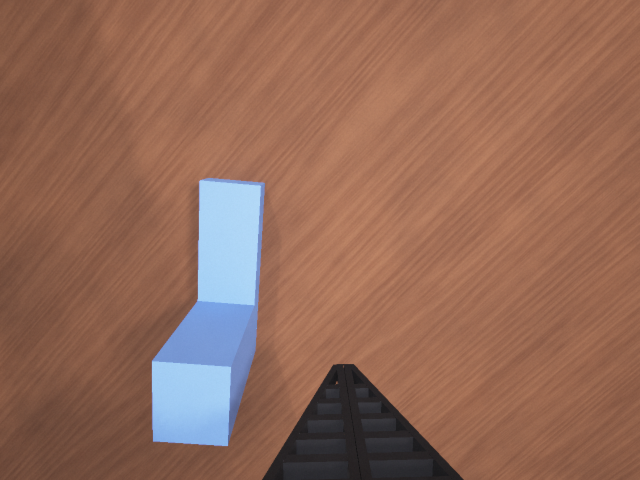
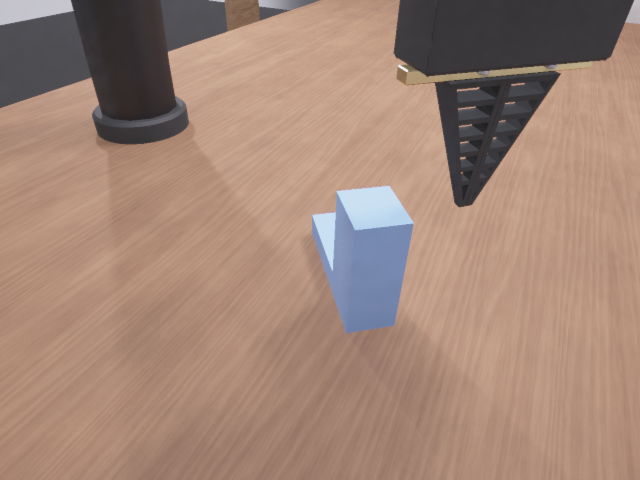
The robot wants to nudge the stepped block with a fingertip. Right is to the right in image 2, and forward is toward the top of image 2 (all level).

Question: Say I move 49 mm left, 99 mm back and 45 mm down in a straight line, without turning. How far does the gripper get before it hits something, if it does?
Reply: All the way
